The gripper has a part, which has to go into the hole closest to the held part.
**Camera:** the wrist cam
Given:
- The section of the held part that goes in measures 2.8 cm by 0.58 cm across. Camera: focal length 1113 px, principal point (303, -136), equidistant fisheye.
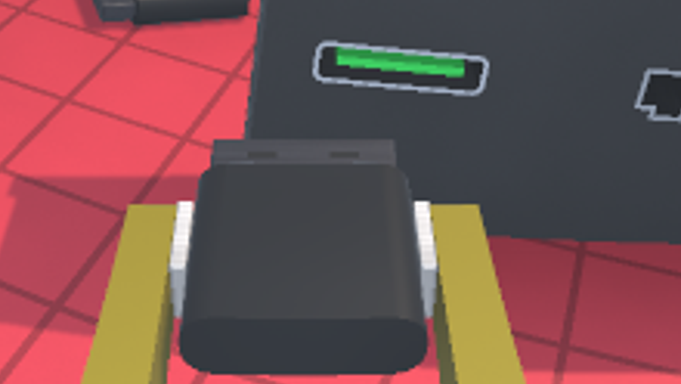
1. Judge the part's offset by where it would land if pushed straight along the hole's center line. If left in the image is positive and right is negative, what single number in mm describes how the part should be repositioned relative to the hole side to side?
-17.0 mm
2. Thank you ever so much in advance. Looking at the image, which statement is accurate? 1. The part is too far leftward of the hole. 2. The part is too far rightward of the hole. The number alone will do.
1
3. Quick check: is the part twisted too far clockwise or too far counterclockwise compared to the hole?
counterclockwise
